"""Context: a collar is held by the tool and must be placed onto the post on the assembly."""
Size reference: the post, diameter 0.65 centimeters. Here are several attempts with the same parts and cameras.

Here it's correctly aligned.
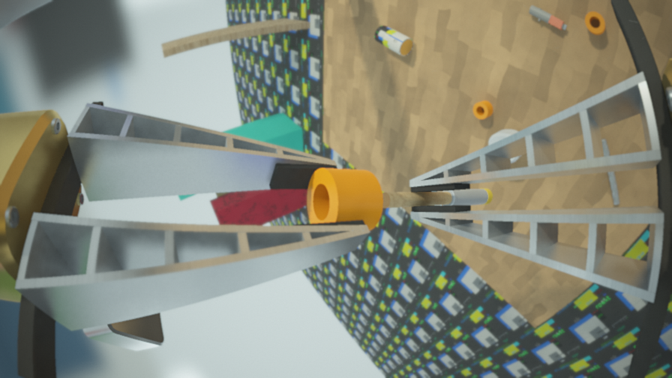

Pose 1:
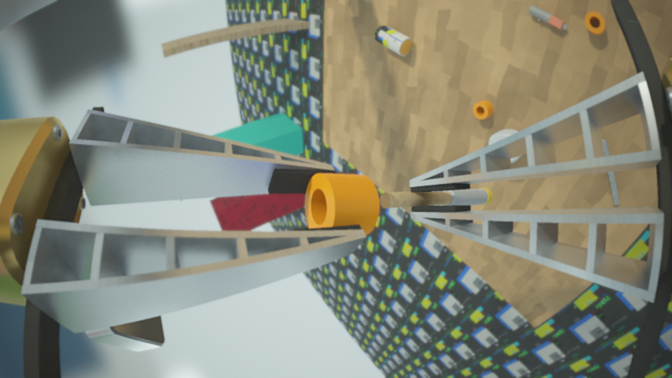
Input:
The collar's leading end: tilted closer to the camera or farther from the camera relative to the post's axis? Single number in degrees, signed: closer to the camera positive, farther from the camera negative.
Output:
0

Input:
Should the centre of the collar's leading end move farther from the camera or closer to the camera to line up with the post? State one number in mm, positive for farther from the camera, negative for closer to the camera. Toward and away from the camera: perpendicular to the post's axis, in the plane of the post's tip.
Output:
-2.0
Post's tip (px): (384, 200)
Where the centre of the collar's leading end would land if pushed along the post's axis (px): (381, 204)

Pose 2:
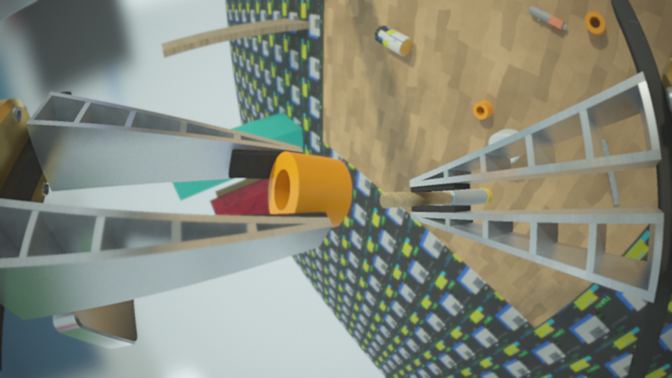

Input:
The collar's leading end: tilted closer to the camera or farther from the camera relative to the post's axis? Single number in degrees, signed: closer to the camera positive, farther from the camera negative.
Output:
-5

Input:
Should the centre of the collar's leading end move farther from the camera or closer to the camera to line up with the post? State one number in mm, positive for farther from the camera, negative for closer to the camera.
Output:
3.0
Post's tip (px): (384, 200)
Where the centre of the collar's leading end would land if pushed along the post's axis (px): (389, 192)

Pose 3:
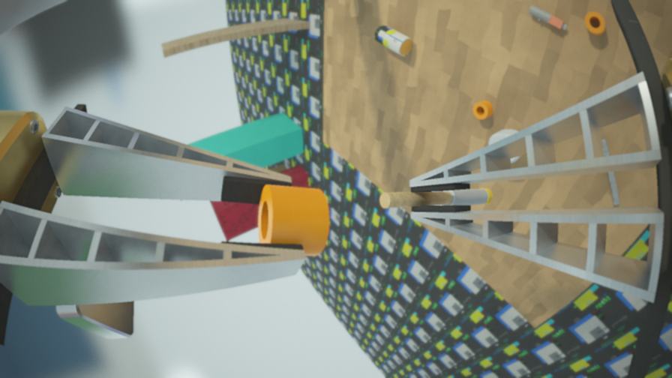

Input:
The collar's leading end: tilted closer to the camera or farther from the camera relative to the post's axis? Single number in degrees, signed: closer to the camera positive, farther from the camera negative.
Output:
3

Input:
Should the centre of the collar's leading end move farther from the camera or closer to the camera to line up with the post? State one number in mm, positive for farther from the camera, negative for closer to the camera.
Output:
-2.6
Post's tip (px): (384, 200)
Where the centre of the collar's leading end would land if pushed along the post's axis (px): (381, 217)

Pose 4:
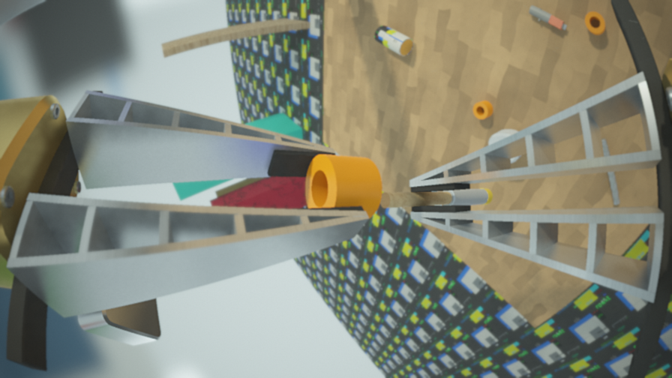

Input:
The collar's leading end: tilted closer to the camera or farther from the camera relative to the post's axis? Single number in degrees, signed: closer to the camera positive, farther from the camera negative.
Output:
0

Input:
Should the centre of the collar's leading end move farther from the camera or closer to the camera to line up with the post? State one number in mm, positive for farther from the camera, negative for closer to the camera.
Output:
0.7
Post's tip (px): (384, 200)
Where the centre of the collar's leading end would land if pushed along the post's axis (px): (385, 188)

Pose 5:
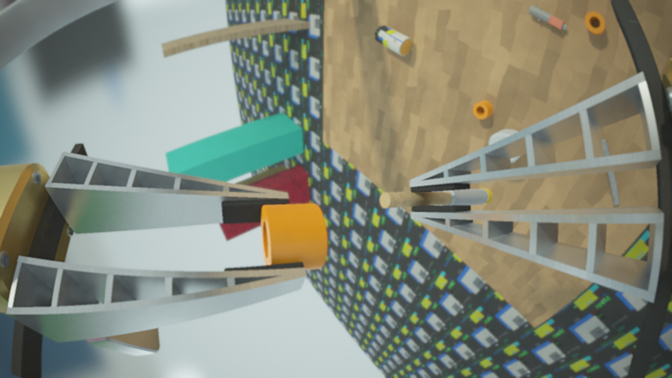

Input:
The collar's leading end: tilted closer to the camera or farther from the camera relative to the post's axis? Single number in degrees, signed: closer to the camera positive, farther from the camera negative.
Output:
8

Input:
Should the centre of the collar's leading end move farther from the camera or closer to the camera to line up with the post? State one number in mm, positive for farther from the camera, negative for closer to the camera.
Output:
-4.6
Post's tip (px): (384, 200)
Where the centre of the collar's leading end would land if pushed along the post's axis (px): (379, 229)

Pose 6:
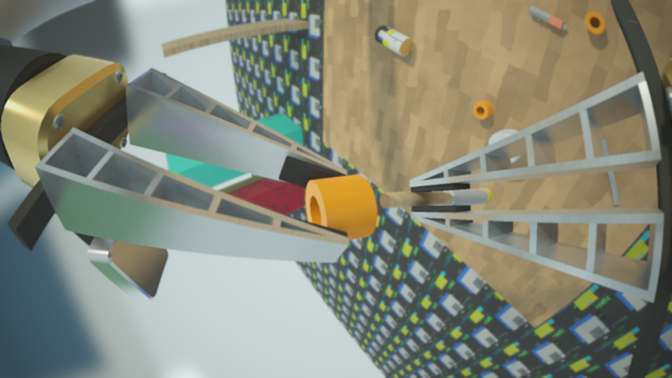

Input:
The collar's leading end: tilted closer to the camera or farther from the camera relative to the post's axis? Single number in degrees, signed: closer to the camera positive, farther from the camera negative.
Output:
9

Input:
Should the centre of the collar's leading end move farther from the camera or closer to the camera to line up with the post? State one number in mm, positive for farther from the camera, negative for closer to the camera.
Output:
0.7
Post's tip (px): (384, 200)
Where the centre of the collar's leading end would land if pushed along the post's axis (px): (386, 204)

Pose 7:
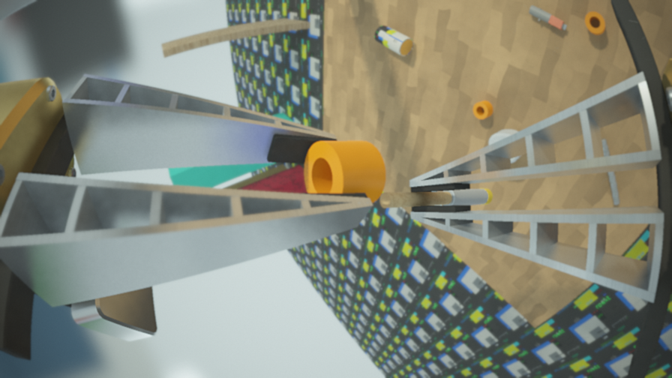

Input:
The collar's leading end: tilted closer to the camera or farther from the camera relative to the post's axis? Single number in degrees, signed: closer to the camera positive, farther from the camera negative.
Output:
-5

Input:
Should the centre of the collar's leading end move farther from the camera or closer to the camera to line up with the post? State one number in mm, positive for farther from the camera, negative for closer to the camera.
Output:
2.7
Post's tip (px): (384, 200)
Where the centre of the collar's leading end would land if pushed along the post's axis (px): (389, 173)
